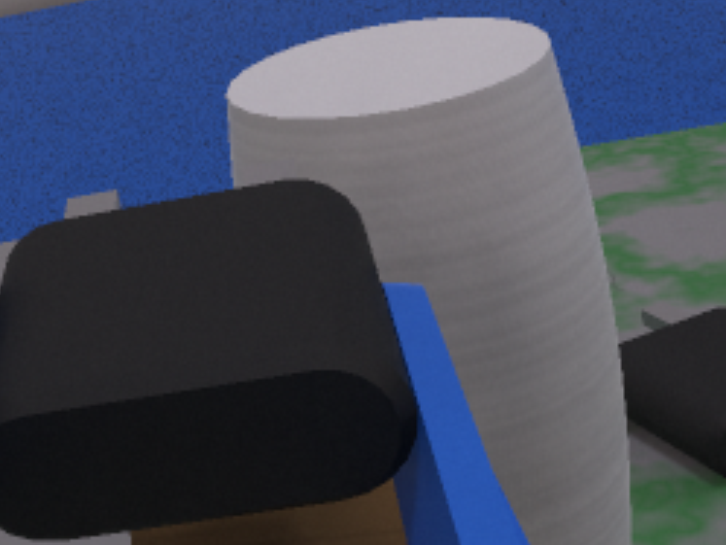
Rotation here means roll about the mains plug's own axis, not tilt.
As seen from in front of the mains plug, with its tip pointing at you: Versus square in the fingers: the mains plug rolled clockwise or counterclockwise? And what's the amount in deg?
clockwise, 13°

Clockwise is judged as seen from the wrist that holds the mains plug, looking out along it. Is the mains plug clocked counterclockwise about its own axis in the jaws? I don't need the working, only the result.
yes
